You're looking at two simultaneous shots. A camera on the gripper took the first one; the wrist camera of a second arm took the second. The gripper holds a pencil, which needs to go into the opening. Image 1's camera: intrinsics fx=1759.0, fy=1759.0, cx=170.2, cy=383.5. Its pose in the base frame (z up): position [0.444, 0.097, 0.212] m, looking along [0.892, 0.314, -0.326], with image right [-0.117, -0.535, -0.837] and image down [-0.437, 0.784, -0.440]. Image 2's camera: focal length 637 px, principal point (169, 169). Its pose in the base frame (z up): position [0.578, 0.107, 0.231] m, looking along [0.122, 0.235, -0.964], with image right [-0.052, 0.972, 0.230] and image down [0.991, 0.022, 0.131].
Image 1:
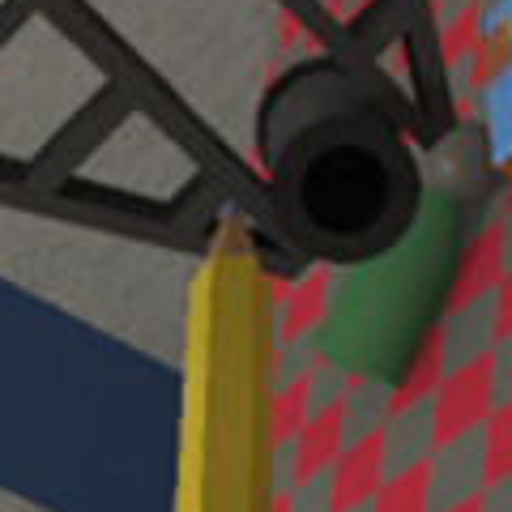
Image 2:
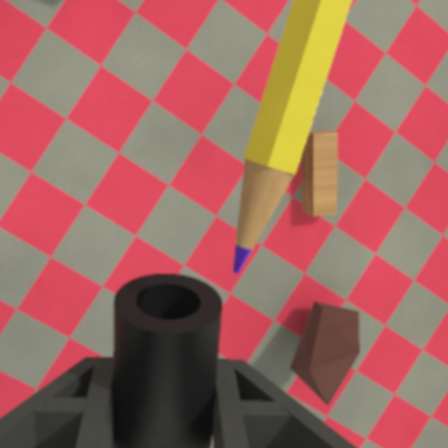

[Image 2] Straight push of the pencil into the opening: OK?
No. Swing the pencil's back end 13 deg left and 16 deg closer to the camera, pivoting on its leading end. Shift the pencil 8.5 mm left and 7.1 mm farther from the camera. Then guide it straight in.
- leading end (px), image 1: (233, 206)
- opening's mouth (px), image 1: (345, 190)
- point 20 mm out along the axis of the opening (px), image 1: (357, 227)
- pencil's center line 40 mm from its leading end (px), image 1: (226, 475)
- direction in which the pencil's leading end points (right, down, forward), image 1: [0.04, -0.60, 0.80]
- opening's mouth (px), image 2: (168, 300)
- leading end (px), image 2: (235, 272)
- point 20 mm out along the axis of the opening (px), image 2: (174, 166)
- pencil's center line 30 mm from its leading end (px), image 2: (312, 33)
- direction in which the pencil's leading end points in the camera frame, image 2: [-0.29, 0.95, 0.10]
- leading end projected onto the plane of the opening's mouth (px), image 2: (229, 336)
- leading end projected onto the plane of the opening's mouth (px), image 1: (234, 190)

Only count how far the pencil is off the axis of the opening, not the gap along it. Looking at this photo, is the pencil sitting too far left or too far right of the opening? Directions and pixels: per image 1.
It's sitting too far left.
